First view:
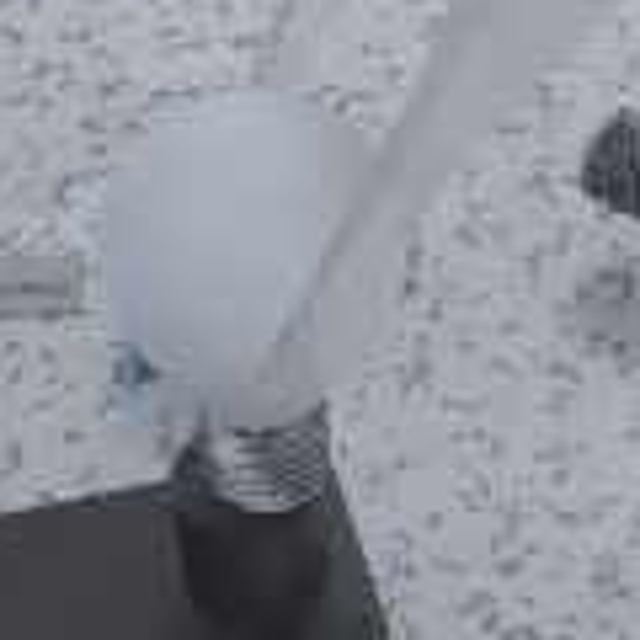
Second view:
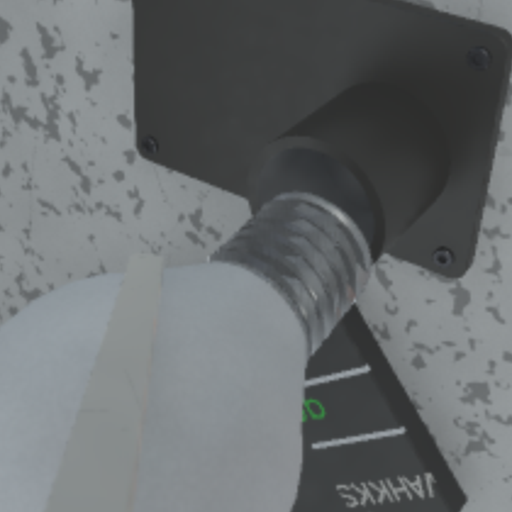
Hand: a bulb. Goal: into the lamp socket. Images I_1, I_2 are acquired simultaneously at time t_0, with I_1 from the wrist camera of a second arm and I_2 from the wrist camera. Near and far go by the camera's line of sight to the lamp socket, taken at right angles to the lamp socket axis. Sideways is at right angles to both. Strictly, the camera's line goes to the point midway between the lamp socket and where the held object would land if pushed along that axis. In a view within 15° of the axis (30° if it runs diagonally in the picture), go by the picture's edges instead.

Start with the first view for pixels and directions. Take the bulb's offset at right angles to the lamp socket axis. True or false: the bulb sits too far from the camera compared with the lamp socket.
False
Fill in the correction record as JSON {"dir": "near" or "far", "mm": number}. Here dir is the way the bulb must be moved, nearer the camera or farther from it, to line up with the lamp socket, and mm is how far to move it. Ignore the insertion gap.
{"dir": "far", "mm": 3.4}
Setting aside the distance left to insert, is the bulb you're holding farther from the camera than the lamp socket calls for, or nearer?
Nearer
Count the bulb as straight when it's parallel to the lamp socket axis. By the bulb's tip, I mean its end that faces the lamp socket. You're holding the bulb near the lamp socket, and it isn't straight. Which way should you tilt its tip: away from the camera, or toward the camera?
toward
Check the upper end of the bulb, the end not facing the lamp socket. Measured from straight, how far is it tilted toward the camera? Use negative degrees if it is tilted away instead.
4.5°
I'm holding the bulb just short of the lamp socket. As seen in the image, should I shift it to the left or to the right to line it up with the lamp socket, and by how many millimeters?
To the left, 4.4 mm
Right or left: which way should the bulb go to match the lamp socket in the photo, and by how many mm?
Left, 4.4 mm
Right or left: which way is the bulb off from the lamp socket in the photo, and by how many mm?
Right, 4.4 mm
